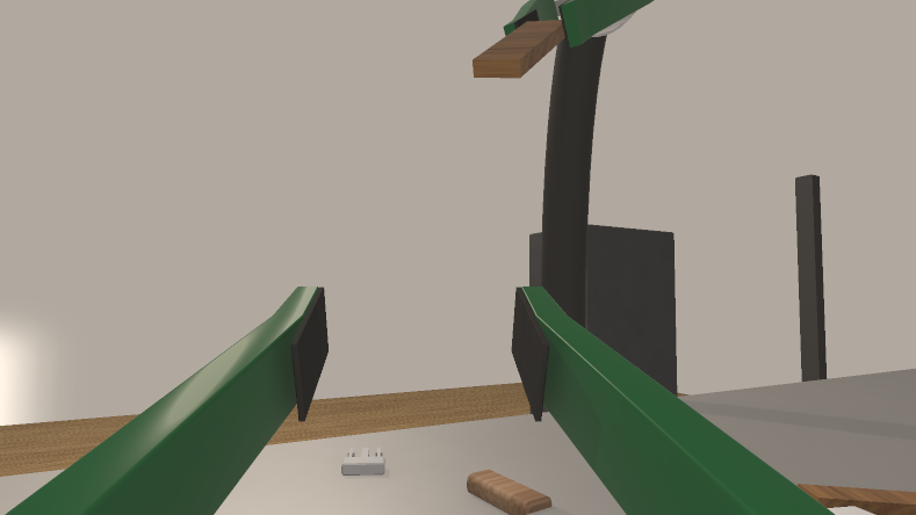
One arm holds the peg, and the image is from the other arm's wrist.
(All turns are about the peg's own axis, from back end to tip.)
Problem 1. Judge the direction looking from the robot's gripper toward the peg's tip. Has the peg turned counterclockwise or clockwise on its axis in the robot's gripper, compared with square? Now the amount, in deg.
counterclockwise, 14.9 degrees
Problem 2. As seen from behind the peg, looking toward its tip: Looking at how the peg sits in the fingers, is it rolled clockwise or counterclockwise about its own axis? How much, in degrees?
counterclockwise, 14.9 degrees
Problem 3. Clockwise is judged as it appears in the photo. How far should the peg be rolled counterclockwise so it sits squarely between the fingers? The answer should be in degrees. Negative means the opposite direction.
14.9
